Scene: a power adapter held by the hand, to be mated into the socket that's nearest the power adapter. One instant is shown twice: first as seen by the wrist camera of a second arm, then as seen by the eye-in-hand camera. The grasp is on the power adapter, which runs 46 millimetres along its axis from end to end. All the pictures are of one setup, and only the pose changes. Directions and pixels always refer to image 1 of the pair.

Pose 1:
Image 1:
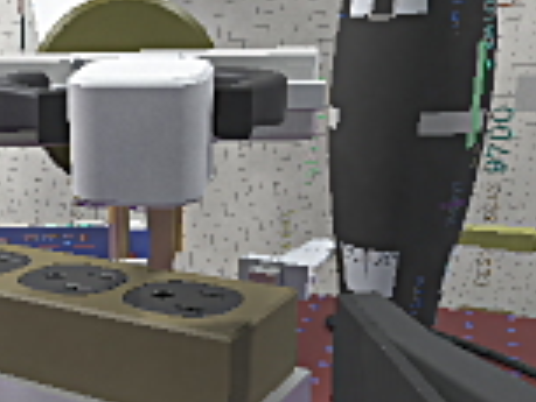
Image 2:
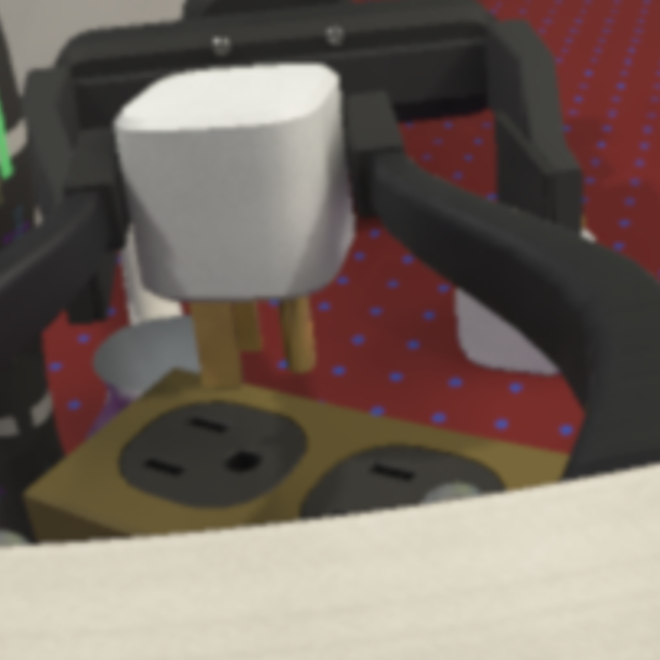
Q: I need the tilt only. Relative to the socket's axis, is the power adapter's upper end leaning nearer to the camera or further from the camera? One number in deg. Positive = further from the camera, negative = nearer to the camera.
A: -6

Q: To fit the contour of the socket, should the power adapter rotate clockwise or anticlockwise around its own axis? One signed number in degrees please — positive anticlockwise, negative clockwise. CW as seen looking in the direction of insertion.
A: -20
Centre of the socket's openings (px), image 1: [182, 297]
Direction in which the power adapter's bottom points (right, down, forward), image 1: [0.04, 0.91, 0.41]

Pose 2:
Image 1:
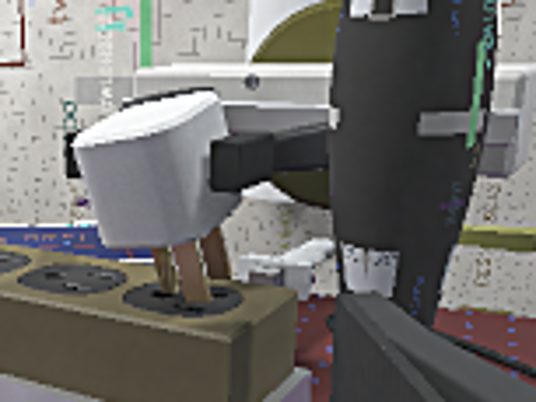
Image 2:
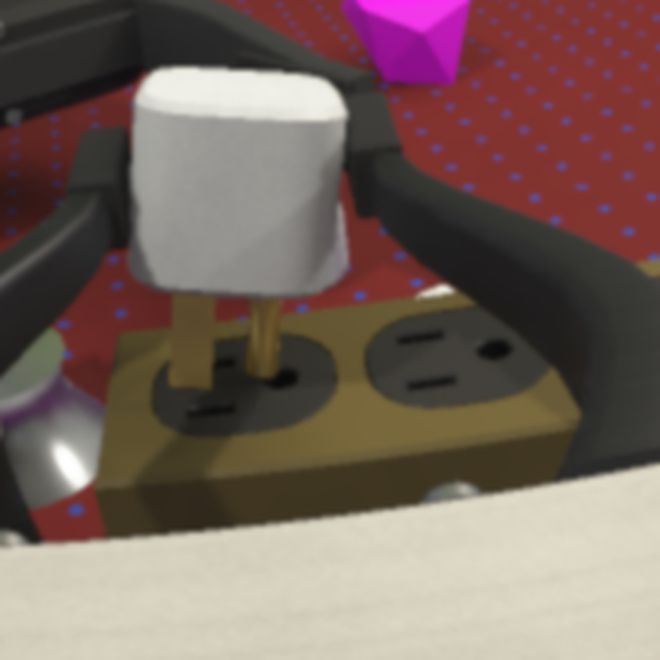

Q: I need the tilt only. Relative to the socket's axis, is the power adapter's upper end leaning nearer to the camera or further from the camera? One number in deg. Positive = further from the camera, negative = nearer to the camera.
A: -4

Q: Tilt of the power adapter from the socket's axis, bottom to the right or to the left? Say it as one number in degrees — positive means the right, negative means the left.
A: 15

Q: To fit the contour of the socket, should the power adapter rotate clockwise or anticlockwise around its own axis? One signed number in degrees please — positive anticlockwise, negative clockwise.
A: 0
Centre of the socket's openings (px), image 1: [182, 297]
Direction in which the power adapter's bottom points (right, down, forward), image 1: [0.29, 0.89, 0.34]

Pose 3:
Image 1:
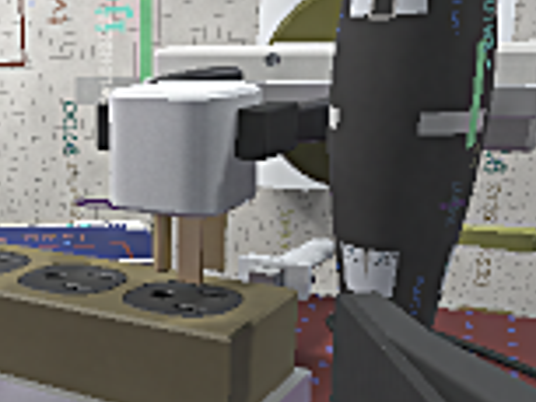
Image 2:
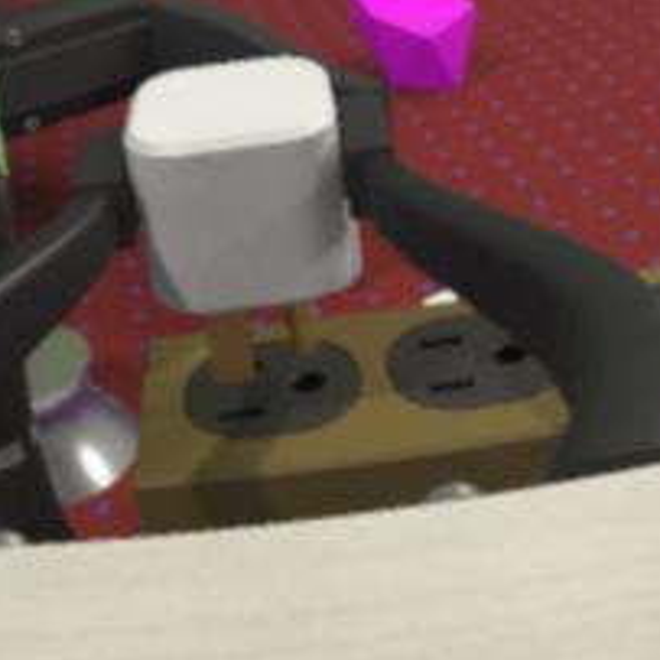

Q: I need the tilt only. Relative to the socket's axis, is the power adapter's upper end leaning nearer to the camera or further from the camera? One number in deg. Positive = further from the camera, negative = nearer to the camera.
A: 0

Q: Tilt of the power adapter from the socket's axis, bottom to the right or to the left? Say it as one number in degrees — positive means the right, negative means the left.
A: 0

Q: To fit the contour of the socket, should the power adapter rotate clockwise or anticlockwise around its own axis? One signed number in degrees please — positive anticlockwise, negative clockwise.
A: 0
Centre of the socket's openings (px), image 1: [182, 297]
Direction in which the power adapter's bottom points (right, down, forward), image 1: [0.03, 0.95, 0.32]

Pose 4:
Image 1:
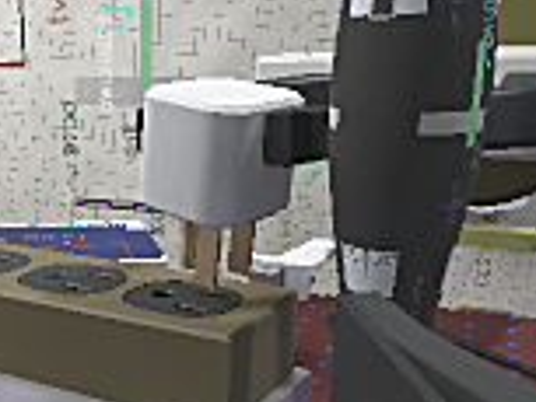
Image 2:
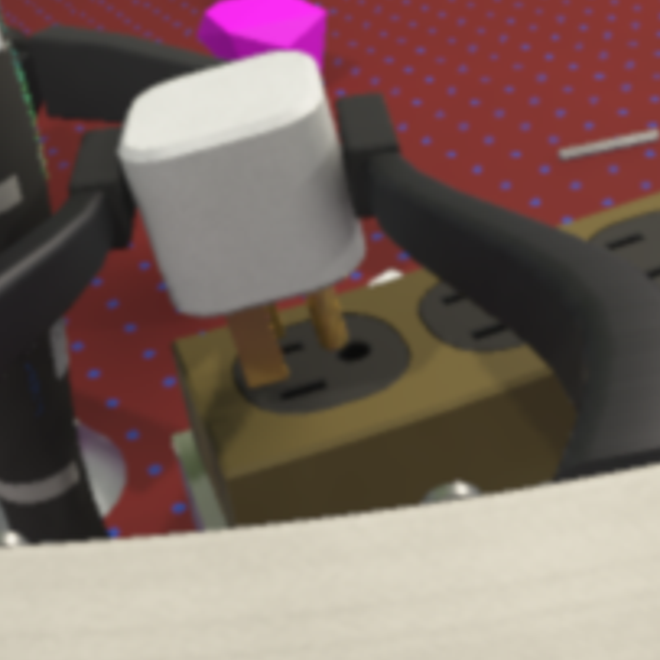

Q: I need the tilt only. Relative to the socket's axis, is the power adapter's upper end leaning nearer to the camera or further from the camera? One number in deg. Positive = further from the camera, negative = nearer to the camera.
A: -6

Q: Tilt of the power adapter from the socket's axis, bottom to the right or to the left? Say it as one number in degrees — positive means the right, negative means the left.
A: -4

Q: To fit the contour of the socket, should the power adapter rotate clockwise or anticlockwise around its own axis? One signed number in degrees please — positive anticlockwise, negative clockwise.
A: 14
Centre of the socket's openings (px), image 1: [182, 297]
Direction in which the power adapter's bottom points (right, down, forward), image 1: [-0.02, 0.91, 0.42]

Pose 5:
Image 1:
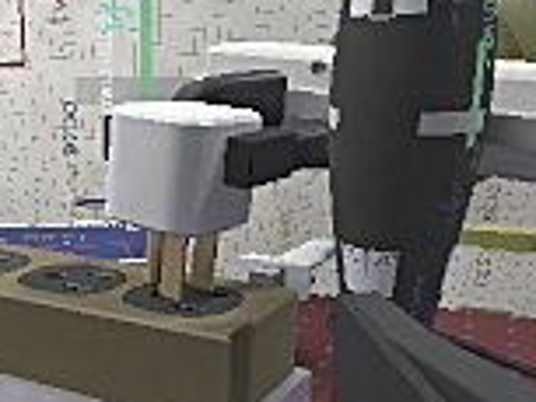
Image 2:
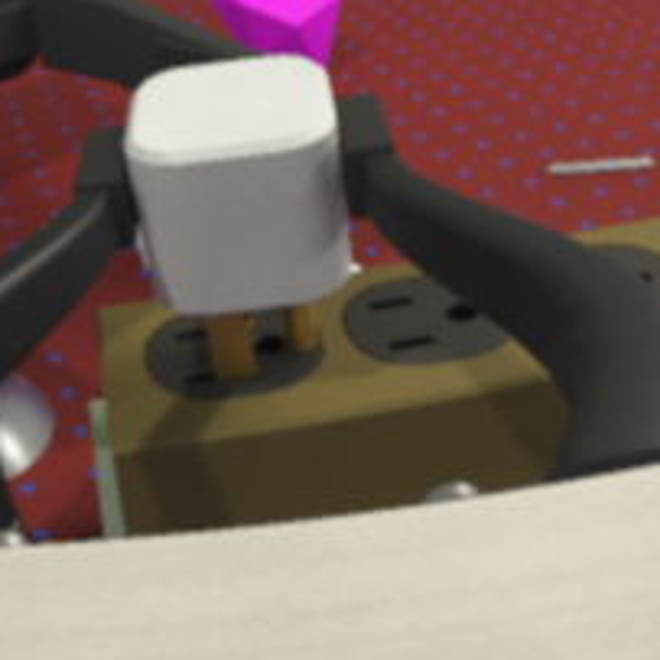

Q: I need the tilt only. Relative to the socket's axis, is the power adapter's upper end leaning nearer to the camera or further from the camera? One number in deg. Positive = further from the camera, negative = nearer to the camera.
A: -1

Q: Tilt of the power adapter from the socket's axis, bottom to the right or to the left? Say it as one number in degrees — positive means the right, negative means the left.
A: -5

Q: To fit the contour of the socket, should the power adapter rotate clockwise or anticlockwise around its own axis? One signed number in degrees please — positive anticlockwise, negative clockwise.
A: 9
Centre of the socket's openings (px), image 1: [182, 297]
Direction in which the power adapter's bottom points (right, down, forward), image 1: [-0.05, 0.94, 0.34]
